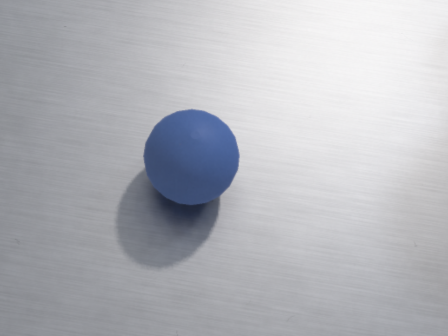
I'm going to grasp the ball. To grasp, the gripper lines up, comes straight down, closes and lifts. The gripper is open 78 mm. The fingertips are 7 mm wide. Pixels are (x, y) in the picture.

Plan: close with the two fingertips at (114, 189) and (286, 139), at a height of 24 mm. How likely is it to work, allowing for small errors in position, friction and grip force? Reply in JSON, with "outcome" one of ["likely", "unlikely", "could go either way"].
{"outcome": "likely"}
